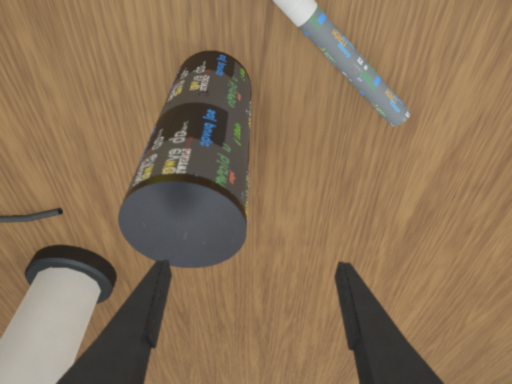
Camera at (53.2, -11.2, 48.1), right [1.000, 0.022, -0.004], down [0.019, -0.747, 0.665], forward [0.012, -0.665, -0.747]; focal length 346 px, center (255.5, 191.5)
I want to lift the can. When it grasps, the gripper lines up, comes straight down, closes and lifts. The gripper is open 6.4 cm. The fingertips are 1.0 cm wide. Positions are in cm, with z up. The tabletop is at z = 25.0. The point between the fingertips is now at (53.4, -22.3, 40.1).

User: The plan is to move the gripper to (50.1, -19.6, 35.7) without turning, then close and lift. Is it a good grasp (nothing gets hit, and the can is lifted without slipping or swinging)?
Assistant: No

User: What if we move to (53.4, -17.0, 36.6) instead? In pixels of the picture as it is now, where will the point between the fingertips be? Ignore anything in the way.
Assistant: (256, 100)

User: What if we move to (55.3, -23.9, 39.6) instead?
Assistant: (298, 283)

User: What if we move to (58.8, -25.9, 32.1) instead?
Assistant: (340, 199)

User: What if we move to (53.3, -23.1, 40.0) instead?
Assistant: (250, 279)

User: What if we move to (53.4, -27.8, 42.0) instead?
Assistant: (250, 375)

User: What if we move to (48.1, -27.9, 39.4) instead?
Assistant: (147, 321)

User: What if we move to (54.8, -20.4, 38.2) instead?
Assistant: (292, 200)

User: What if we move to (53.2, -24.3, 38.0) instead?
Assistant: (249, 256)
